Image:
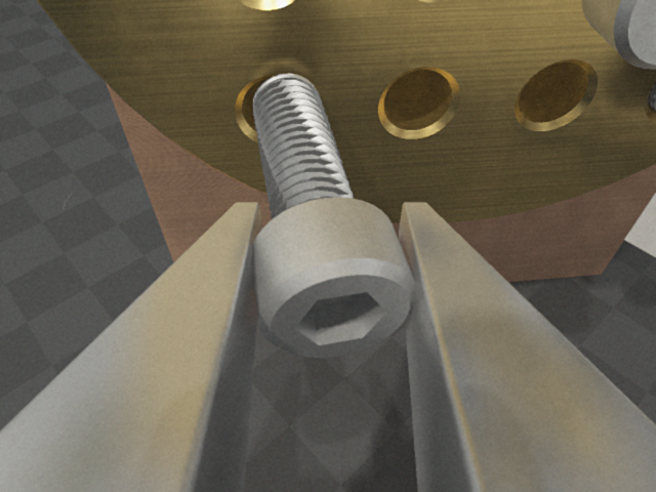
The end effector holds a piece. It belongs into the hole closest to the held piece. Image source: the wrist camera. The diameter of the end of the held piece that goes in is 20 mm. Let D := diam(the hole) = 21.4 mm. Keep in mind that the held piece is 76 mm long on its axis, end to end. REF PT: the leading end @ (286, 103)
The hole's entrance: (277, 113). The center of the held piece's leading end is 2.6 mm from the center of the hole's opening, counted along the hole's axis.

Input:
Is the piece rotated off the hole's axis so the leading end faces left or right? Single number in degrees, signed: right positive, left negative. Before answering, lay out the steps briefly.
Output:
Leading end at (286, 103)
50 mm back along its center line: (317, 224)
If it were straight, that would be at (294, 227)
The difference has a component of 22.9 px right
At about 4.48 px/mm, that's 22.9 / 4.48 = 5.1 mm
Its back end leans asin(5.1 / 50) = 6° that way, so its leading end points left
Answer: -6

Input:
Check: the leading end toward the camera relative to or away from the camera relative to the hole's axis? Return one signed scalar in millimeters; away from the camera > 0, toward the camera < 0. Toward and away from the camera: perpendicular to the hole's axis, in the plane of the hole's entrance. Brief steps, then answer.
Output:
Leading end at (286, 103), hole at (277, 113)
Gap along the axis ≈ 2.6 mm
Pushed straight in, it lands at (285, 98)
Its miss has a component of 14.7 px toward the camera
Scale that way ≈ 2.93 px/mm
Offset = 14.7 / 2.93 = 5.0 mm
Answer: -5.0

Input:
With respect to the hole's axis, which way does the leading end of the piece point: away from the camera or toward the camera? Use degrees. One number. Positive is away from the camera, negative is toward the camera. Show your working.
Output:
Leading end at (286, 103)
50 mm back along its center line: (317, 224)
If it were straight, that would be at (294, 227)
The difference has a component of 1.7 px toward the camera
At about 3.08 px/mm, that's 1.7 / 3.08 = 0.6 mm
Its back end leans asin(0.6 / 50) = 1° that way, so its leading end points away from the camera
Answer: +1

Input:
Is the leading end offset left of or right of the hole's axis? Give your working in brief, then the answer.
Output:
Leading end at (286, 103), hole at (277, 113)
Gap along the axis ≈ 2.6 mm
Pushed straight in, it lands at (285, 98)
Its miss has a component of 8.9 px right
Scale that way ≈ 3.37 px/mm
Offset = 8.9 / 3.37 = 2.6 mm
Answer: right
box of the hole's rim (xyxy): [241, 81, 312, 142]
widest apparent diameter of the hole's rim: 71 px
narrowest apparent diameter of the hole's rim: 61 px
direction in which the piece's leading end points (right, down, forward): [-0.20, -0.73, 0.66]
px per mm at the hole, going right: 3.3
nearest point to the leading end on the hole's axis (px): (277, 118)
